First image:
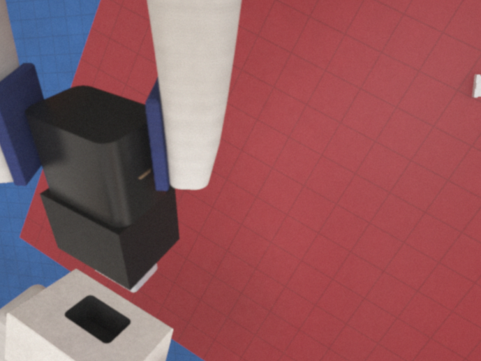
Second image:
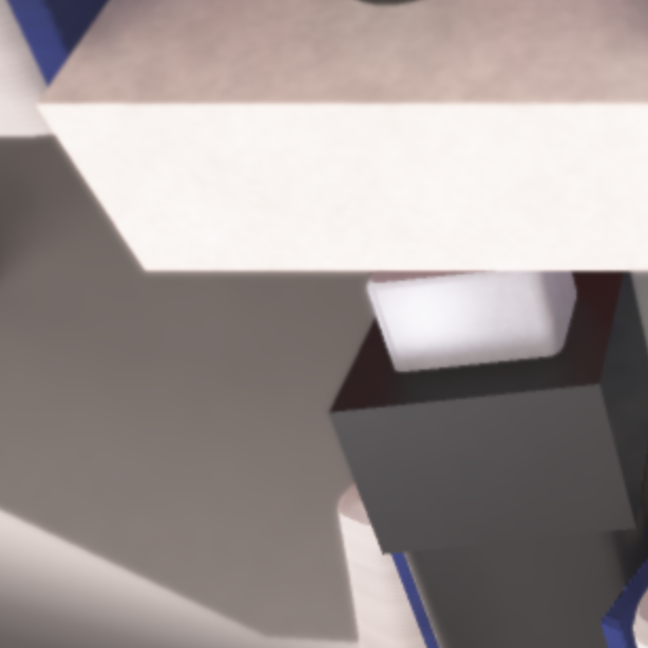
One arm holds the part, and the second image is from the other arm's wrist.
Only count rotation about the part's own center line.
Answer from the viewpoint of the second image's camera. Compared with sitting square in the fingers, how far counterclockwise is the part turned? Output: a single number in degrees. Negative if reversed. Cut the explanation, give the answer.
29
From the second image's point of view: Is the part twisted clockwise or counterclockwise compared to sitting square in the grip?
Counterclockwise
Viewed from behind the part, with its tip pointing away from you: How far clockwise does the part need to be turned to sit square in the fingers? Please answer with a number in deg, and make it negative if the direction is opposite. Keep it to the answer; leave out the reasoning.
-29
